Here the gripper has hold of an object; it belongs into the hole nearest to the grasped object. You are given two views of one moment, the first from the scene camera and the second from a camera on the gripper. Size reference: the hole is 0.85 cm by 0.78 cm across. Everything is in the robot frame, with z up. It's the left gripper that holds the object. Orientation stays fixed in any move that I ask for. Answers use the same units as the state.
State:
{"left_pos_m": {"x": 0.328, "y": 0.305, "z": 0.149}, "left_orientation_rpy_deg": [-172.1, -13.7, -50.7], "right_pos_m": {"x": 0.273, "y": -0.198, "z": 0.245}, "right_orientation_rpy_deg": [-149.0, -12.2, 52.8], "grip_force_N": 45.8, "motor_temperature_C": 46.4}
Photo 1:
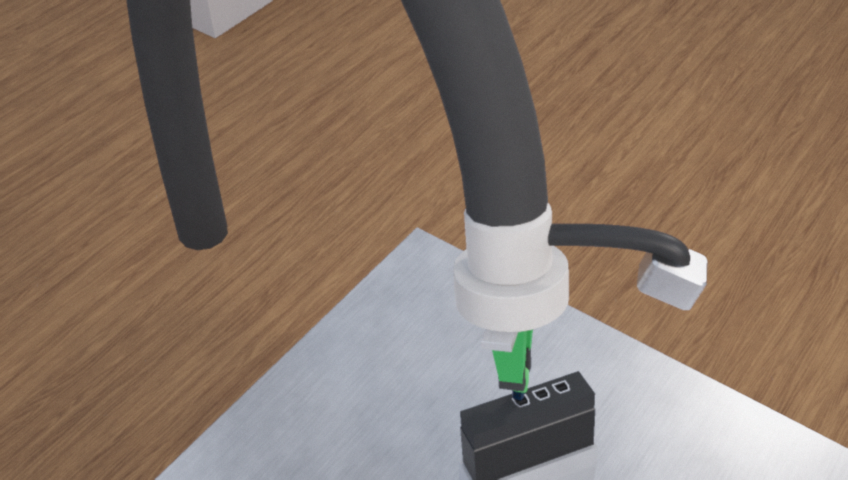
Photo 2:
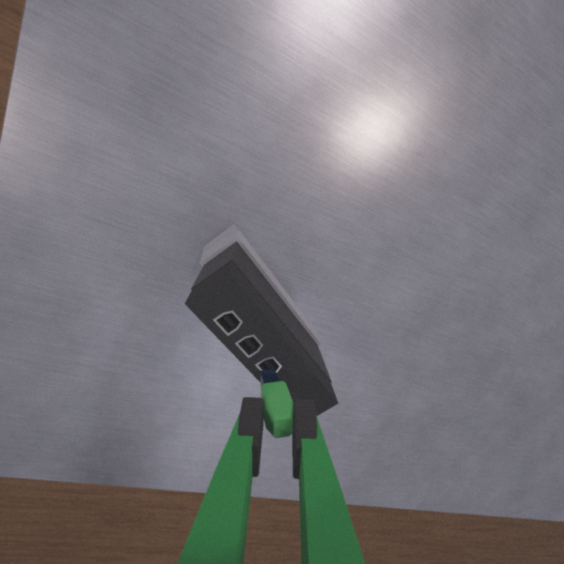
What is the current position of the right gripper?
{"x": 0.273, "y": -0.198, "z": 0.245}
